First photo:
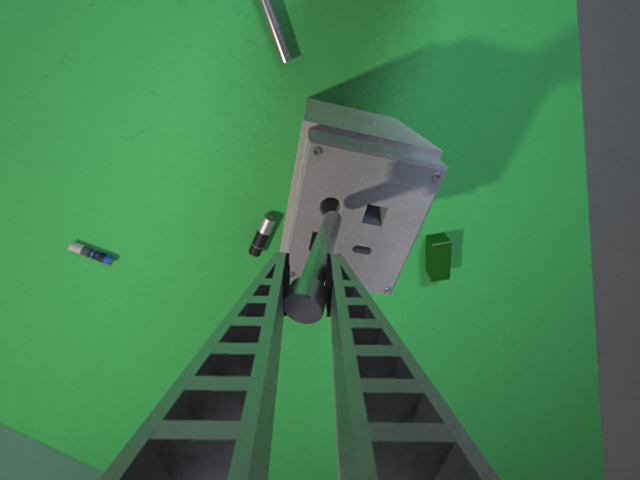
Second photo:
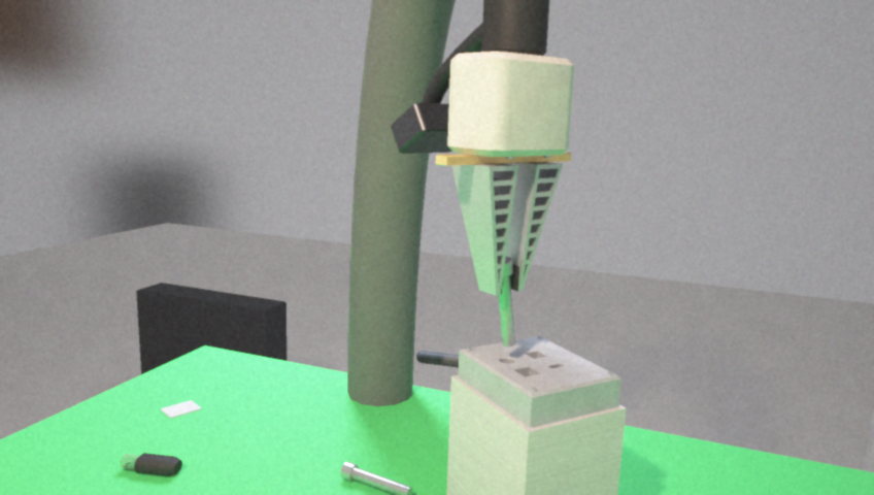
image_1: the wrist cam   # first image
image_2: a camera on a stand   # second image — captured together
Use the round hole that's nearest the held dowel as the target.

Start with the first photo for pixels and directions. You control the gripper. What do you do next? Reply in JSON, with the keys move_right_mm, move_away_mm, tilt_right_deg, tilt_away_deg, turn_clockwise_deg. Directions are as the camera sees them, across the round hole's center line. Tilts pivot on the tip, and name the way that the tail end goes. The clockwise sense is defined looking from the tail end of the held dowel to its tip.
{"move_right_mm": -0.2, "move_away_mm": -0.7, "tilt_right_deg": 13, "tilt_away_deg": 0, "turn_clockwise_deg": 0}
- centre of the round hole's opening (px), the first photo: (331, 207)
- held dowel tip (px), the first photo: (332, 218)
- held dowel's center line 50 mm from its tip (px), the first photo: (311, 282)
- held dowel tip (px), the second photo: (509, 343)
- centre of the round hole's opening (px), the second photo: (507, 360)
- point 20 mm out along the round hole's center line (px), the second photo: (508, 333)
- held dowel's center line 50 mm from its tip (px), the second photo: (503, 279)
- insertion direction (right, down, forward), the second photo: [-0.03, 0.98, 0.20]
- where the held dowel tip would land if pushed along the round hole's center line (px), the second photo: (508, 360)
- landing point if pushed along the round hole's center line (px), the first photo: (331, 208)
